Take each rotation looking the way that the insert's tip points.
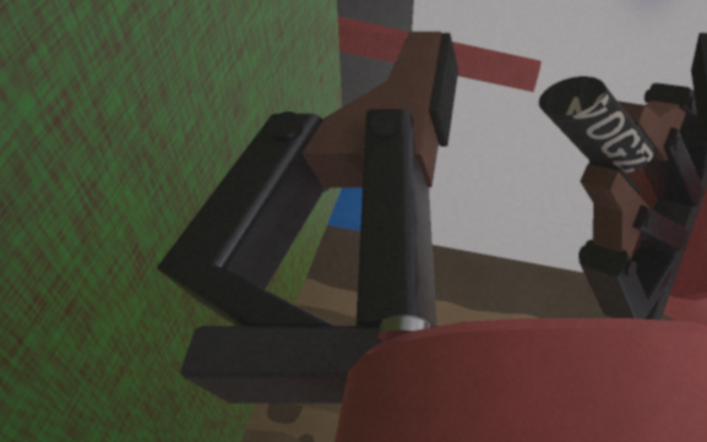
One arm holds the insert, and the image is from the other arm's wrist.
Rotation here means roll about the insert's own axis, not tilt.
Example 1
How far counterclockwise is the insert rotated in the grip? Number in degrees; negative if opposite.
-18
